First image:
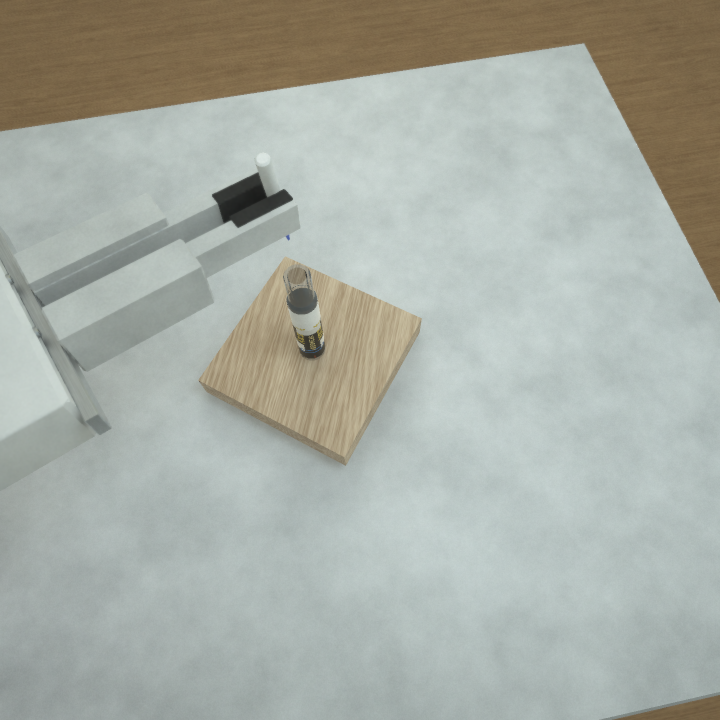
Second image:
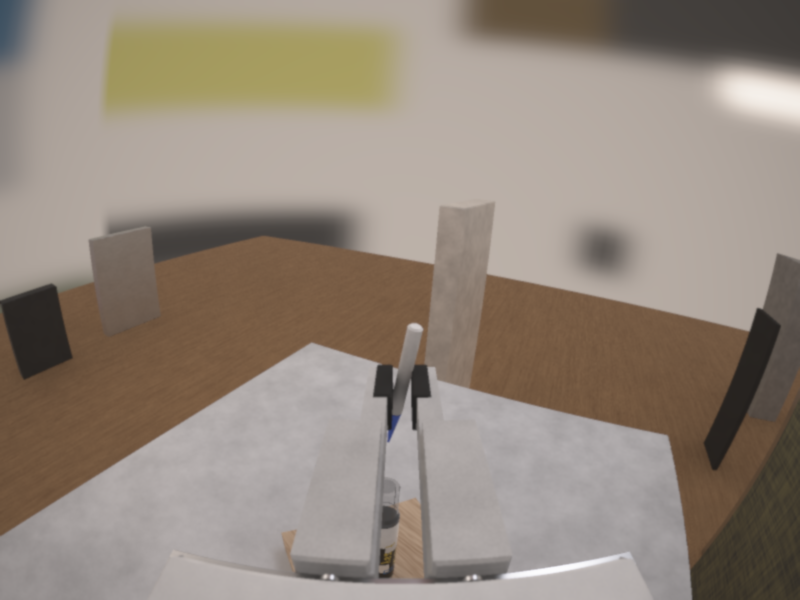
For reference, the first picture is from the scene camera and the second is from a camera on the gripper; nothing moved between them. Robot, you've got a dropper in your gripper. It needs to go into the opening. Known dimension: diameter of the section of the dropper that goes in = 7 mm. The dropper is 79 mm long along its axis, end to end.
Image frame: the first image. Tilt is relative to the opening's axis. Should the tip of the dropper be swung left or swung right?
It should be swung left.
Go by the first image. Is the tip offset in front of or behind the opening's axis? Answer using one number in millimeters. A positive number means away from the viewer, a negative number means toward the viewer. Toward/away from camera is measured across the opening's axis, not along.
0
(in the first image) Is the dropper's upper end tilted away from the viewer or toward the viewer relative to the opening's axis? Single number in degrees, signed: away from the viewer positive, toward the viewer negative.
-8
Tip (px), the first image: [288, 239]
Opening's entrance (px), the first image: [296, 275]
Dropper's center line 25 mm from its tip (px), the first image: [281, 217]
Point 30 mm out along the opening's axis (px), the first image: [291, 248]
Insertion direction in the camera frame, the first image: [0.02, 0.42, 0.91]
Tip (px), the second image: [388, 441]
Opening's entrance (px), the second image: [386, 486]
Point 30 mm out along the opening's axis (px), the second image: [388, 452]
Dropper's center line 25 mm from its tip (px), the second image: [395, 410]
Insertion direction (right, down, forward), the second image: [-0.07, 0.94, 0.34]
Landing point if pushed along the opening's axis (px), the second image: [385, 486]
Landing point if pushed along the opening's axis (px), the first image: [296, 275]
